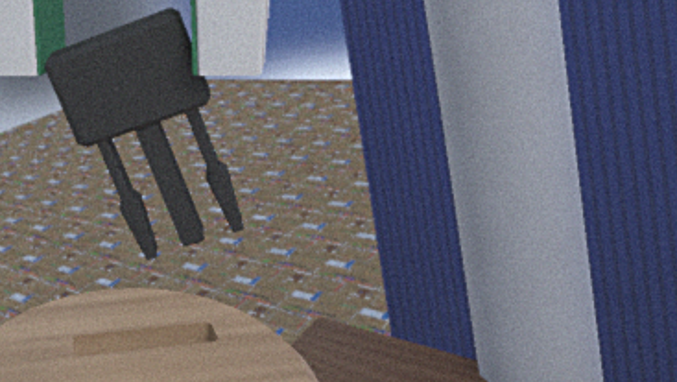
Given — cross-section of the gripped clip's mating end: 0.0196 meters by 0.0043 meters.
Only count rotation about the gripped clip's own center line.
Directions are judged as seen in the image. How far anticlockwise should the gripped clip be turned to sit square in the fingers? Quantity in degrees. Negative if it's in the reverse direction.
-9.7
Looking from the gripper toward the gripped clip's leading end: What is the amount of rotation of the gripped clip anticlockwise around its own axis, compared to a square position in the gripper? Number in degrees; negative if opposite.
9.7
